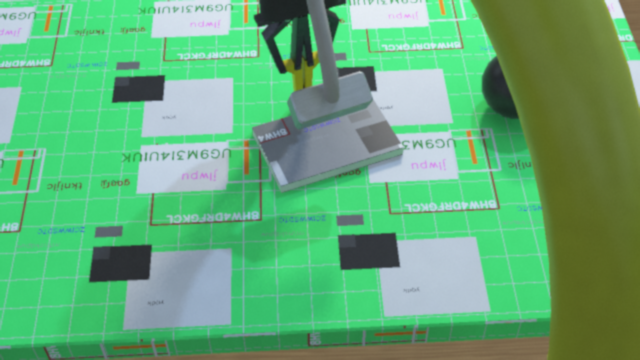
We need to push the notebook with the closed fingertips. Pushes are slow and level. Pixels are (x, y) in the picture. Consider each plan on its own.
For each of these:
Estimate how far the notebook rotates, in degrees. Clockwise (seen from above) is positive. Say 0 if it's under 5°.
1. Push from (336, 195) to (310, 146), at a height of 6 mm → 18
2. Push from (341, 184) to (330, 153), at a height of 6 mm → 0
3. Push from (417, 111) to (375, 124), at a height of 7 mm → 0
